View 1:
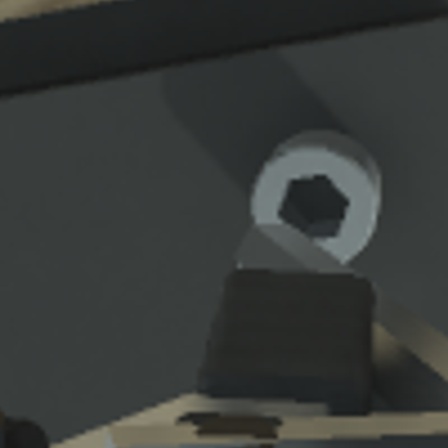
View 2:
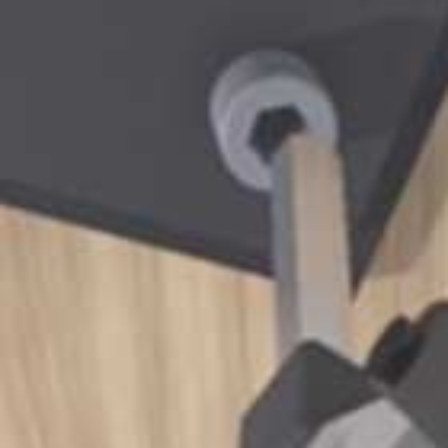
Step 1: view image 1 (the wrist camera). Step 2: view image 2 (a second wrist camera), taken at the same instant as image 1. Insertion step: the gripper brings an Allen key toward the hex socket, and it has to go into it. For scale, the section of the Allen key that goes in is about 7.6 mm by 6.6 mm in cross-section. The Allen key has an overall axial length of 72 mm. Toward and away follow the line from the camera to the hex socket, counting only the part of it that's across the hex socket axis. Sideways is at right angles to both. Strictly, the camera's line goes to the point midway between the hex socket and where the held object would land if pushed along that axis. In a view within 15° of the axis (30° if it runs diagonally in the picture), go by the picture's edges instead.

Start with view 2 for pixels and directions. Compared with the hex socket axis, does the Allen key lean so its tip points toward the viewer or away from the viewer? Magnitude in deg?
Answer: 14.7 degrees toward

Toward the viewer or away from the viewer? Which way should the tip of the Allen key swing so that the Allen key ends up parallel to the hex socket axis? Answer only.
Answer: Away

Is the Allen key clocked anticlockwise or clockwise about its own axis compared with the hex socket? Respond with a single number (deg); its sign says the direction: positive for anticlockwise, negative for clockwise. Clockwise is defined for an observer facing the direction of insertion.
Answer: -13.3

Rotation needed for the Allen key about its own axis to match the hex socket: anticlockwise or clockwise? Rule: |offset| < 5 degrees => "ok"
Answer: Anticlockwise

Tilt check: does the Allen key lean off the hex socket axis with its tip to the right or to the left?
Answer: Right

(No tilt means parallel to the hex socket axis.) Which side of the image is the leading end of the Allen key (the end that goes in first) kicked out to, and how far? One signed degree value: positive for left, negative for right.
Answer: -13.8°

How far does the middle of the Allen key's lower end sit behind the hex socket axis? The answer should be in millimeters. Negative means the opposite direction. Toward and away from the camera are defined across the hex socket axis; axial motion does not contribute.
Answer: -2.9

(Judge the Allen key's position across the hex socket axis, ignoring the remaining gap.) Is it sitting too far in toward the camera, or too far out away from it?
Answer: Too far in toward the camera

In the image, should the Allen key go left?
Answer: Yes

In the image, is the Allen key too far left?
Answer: No

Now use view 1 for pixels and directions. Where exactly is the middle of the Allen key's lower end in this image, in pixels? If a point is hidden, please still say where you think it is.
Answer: [268, 255]

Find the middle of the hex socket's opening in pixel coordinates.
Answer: [313, 208]

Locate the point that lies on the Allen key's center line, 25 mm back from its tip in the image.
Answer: [332, 309]

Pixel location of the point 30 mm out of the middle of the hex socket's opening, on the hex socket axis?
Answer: [281, 282]

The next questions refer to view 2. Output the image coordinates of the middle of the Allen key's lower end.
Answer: [305, 156]

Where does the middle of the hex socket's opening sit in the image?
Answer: [280, 136]

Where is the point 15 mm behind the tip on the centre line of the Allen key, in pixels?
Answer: [310, 255]

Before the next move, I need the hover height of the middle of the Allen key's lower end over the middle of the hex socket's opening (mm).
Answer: 15.1

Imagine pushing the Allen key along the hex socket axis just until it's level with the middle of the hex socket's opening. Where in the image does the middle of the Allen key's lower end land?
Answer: [283, 108]

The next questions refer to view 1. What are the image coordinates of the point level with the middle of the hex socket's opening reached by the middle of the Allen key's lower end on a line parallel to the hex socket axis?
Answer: [285, 220]

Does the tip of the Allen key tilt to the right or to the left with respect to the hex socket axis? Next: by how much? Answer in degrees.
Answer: 19.7 degrees left

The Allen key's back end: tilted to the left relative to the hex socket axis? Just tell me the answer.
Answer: No
